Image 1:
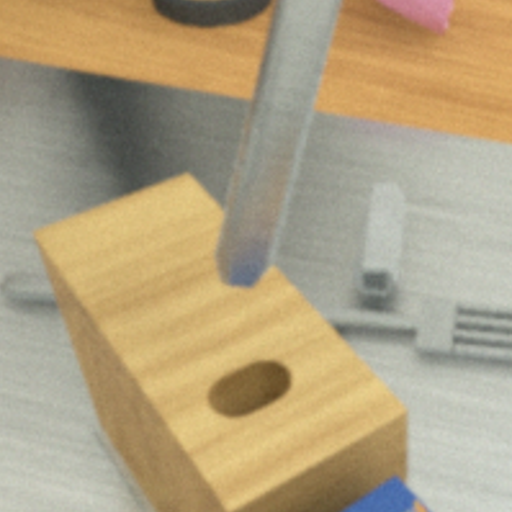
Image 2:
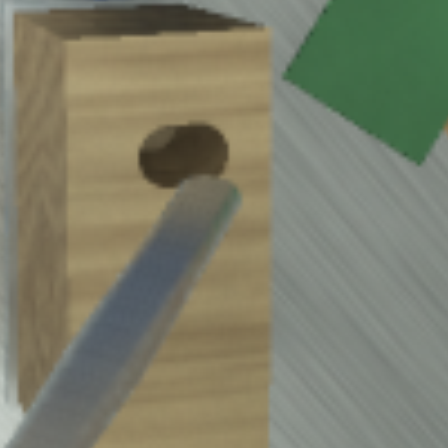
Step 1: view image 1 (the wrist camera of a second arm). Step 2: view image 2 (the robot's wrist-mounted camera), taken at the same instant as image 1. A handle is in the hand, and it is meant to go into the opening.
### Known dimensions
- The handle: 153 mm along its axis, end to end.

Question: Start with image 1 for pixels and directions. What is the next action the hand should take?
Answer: Tilt the handle's rear end 21 deg left and 20 deg towards the camera, pivoting on its leading end. Twist it 12 deg counterclockwise, as seen from its rear end. Then guide it straight in.
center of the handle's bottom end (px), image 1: (237, 283)
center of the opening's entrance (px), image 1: (250, 388)
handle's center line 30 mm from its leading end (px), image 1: (286, 91)
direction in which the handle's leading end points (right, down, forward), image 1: [-0.30, 0.90, 0.31]
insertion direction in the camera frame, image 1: [-0.05, 0.72, 0.69]
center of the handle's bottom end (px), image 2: (216, 185)
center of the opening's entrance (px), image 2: (183, 155)
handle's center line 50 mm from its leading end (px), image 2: (123, 334)
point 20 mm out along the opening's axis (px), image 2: (217, 177)
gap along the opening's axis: 23.2 mm
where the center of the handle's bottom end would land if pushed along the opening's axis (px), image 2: (178, 159)
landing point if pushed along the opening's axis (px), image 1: (253, 383)
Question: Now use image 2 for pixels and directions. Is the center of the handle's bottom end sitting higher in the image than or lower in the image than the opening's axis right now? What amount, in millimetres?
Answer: lower, 0.6 mm
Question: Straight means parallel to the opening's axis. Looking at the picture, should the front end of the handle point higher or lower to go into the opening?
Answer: lower
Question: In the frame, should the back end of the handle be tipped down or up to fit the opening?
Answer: up
